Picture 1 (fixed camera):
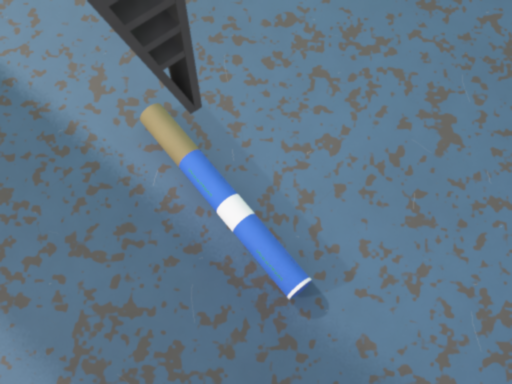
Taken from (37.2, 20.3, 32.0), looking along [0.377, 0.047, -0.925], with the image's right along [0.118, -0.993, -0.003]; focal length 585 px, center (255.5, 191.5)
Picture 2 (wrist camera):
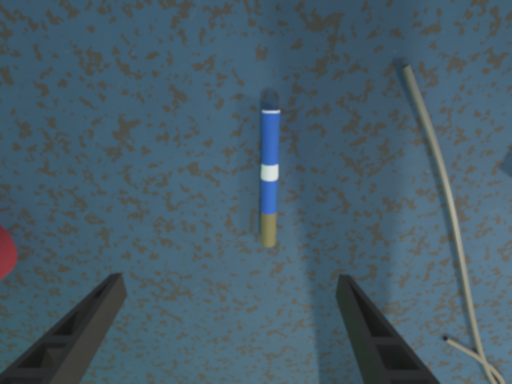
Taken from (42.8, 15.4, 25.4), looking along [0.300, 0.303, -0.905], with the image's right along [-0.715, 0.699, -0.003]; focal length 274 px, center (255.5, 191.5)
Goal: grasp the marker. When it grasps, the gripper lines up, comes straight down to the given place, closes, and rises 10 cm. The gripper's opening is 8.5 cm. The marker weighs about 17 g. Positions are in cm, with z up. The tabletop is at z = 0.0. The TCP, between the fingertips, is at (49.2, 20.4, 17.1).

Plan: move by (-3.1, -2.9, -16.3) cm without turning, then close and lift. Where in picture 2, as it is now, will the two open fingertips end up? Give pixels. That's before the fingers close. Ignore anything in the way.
(198, 111) and (295, 111)

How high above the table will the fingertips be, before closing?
0.7 cm

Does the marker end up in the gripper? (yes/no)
yes

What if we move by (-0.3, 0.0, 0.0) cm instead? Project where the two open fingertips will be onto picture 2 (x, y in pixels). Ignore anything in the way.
(129, 279) and (343, 280)

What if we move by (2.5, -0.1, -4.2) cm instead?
(129, 252) and (280, 253)

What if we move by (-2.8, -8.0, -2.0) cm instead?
(2, 72) and (246, 73)

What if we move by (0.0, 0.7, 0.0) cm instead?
(138, 293) and (346, 294)
